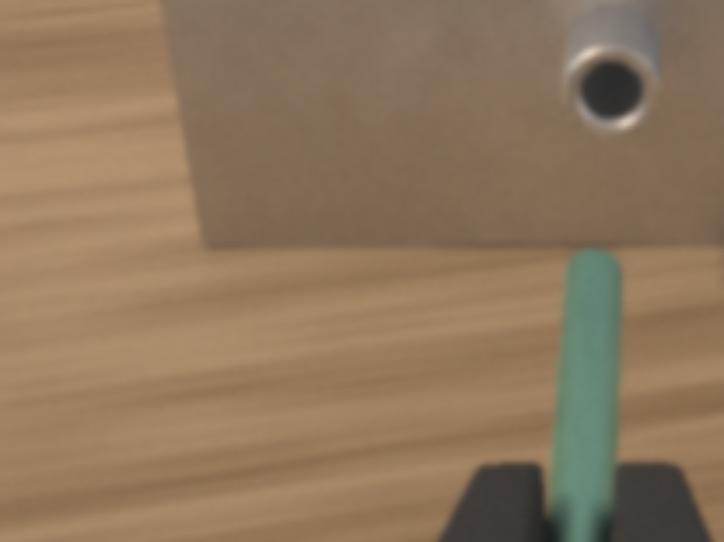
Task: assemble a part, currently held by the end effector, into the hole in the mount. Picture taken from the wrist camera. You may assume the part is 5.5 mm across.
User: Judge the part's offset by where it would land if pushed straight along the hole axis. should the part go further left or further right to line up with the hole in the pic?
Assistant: further right
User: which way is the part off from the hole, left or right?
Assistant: left
